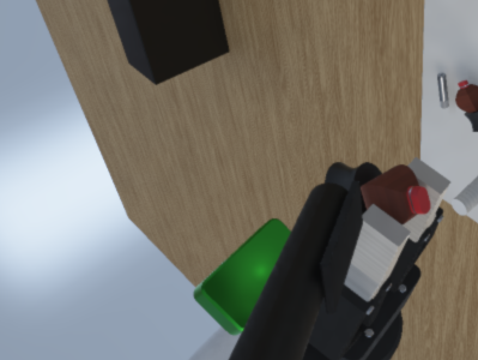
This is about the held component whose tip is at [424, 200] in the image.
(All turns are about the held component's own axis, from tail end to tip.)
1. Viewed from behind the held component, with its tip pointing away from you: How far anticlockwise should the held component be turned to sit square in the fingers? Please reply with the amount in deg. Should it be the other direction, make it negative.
-14.4
